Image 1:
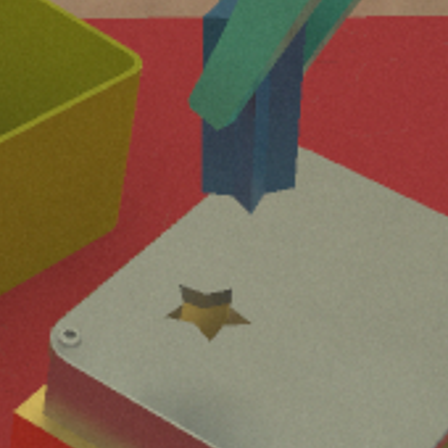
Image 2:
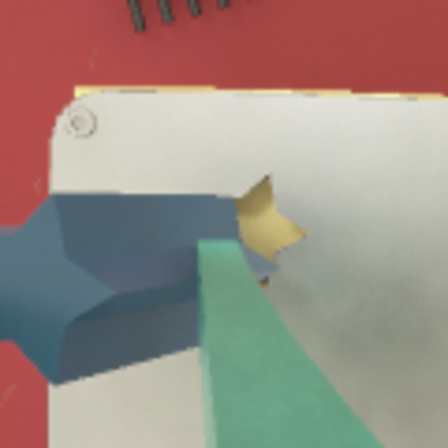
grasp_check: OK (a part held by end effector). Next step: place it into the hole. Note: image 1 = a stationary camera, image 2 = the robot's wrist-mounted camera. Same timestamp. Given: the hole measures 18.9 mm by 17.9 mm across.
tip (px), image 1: (246, 179)
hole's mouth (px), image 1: (207, 310)
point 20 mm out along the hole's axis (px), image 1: (222, 240)
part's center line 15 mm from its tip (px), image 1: (248, 126)
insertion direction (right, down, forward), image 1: [-0.05, 0.73, 0.68]
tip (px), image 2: (211, 266)
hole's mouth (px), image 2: (248, 231)
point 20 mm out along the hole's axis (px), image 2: (231, 239)
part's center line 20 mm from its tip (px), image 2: (145, 274)
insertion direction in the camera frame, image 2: [0.21, -0.14, 0.97]
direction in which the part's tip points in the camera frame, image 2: [0.42, -0.10, 0.90]
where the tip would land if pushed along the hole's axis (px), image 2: (247, 246)
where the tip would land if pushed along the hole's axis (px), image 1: (216, 316)
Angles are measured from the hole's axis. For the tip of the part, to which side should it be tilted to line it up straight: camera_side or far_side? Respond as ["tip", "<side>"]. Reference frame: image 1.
["tip", "camera_side"]
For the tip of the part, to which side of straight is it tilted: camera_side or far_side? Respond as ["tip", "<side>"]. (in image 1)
["tip", "far_side"]
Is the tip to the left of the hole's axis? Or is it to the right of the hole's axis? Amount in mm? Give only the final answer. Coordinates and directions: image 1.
2.1 mm right
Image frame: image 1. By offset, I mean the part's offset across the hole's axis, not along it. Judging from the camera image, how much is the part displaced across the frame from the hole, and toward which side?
2.1 mm toward the right
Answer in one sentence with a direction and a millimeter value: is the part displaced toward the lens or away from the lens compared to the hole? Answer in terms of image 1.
It is displaced 1.1 mm toward the lens.
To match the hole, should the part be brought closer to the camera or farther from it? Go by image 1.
Farther
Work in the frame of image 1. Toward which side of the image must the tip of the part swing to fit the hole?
Left
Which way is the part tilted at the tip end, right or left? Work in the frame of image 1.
Right
